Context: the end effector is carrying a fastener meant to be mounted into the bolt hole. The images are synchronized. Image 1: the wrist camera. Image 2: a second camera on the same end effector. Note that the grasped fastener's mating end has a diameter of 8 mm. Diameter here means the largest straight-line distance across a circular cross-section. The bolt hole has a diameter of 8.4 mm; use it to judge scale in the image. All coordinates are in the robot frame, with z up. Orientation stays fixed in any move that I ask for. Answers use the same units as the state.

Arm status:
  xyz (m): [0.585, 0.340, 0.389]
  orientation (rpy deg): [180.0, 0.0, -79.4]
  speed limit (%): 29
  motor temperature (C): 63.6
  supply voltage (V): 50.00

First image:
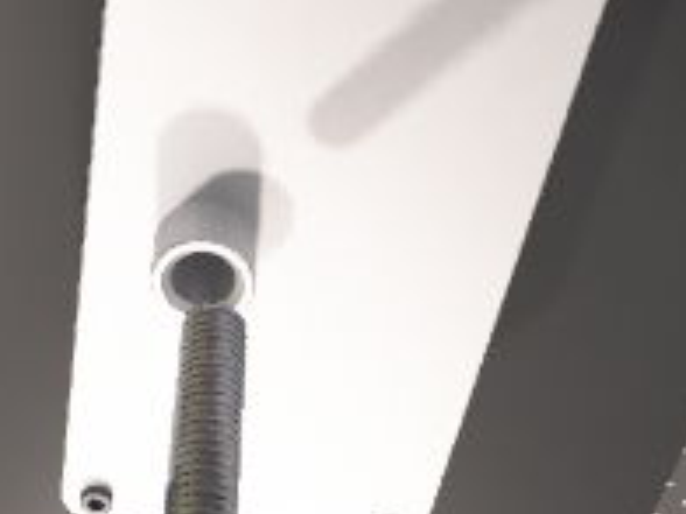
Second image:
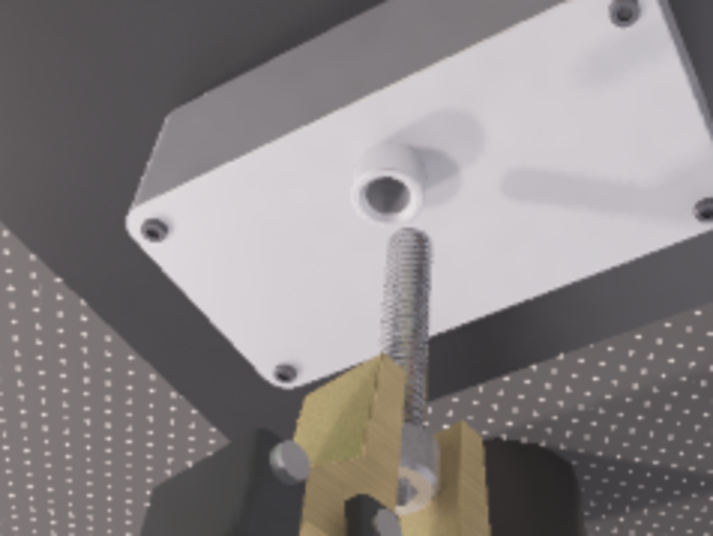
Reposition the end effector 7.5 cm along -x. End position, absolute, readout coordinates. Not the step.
[0.510, 0.340, 0.389]
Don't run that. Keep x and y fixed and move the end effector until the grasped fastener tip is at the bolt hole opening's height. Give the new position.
[0.585, 0.340, 0.375]
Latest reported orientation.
[180.0, 0.0, -79.4]
